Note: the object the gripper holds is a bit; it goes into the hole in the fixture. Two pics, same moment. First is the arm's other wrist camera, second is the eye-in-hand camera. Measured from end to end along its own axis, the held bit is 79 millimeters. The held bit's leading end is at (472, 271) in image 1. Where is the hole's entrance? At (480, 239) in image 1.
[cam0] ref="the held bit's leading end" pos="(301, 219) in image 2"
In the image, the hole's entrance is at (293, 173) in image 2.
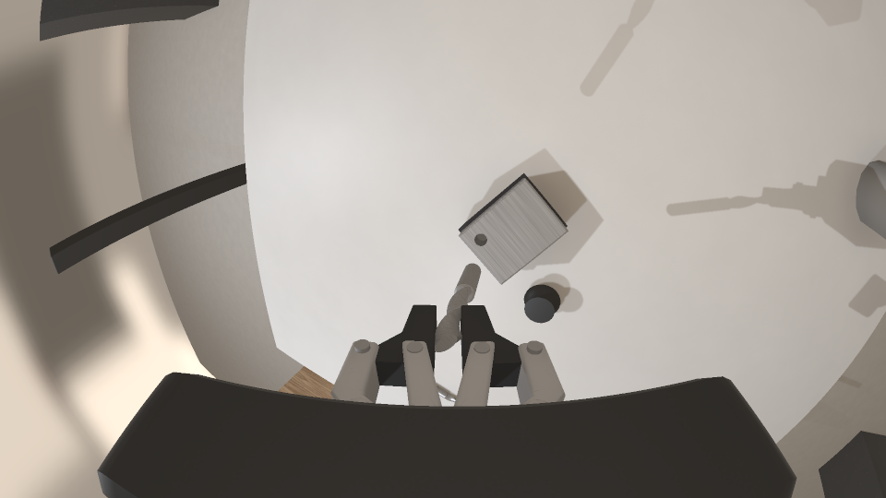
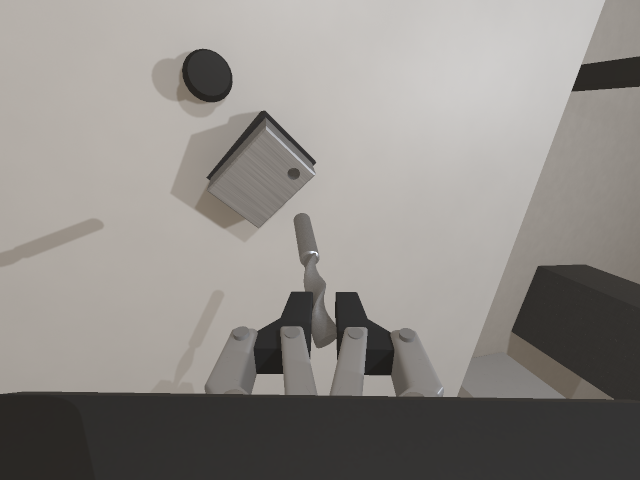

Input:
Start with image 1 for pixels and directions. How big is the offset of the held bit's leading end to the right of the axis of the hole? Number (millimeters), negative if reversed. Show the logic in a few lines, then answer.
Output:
Leading end at (472, 271), hole at (480, 239)
Gap along the axis ≈ 69.7 mm
Pushed straight in, it lands at (482, 243)
Its miss has a component of 1.8 px to the right
Scale that way ≈ 1.37 px/mm
Offset = 1.8 / 1.37 = 1.3 mm
So: 1.3
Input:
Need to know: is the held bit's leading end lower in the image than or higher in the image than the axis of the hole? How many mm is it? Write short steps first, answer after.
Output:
Leading end at (472, 271), hole at (480, 239)
Gap along the axis ≈ 69.7 mm
Pushed straight in, it lands at (482, 243)
Its miss has a component of 3.1 px toward the bottom of the picture
Scale that way ≈ 1.34 px/mm
Offset = 3.1 / 1.34 = 2.3 mm
So: 2.3 mm lower
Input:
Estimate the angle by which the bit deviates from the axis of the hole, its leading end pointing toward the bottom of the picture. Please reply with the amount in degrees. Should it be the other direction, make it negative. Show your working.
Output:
Leading end at (472, 271)
50 mm back along its center line: (459, 307)
If it were straight, that would be at (459, 308)
The difference has a component of 1.0 px toward the top of the picture
At about 2.37 px/mm, that's 1.0 / 2.37 = 0.4 mm
Its rear end leans asin(0.4 / 50) = 0° that way
So: 0
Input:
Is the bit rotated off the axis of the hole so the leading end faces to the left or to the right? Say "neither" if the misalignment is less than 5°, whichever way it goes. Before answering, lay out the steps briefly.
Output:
Leading end at (472, 271)
50 mm back along its center line: (459, 307)
If it were straight, that would be at (459, 308)
The difference has a component of 0.0 px to the right
At about 2.58 px/mm, that's 0.0 / 2.58 = 0.0 mm
Its rear end leans asin(0.0 / 50) = 0° that way
So: neither
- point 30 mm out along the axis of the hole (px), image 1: (477, 249)
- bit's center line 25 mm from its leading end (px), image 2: (307, 246)
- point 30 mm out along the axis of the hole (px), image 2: (297, 191)
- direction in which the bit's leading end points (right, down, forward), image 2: [-0.15, -0.57, 0.81]
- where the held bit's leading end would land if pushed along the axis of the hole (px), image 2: (291, 170)
